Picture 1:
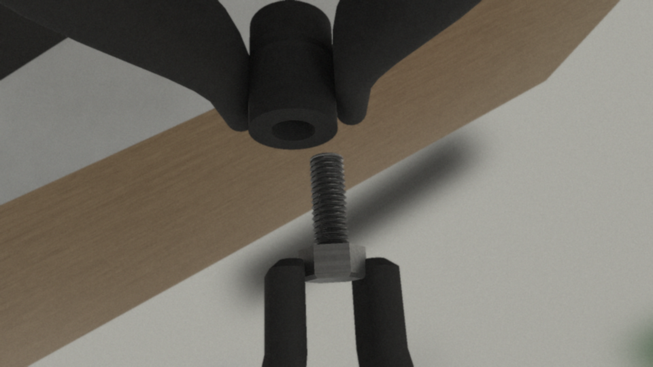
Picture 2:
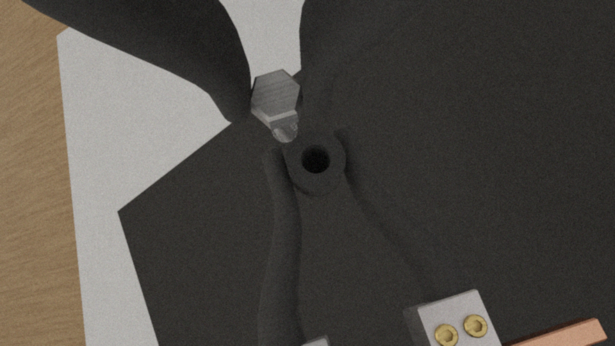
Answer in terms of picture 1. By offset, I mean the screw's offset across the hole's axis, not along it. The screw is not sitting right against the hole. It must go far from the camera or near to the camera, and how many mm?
Near to the camera, by 10.6 mm.

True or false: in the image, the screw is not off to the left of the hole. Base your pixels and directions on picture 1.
True

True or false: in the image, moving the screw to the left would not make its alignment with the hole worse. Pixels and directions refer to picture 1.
True

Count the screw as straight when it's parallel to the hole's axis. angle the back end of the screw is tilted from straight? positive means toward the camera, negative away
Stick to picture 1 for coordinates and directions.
-2°

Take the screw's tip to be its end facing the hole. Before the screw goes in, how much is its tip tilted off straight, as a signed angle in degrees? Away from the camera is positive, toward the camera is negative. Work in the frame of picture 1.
-2°
